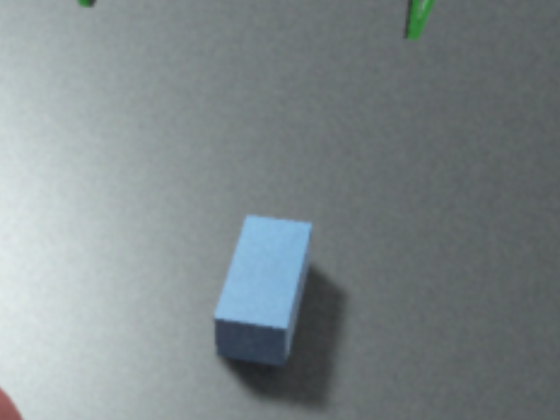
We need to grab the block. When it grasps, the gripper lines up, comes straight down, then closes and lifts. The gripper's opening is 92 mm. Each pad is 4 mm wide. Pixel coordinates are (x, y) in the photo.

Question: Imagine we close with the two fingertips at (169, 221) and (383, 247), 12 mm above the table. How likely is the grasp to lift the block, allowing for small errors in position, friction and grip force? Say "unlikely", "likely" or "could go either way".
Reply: could go either way
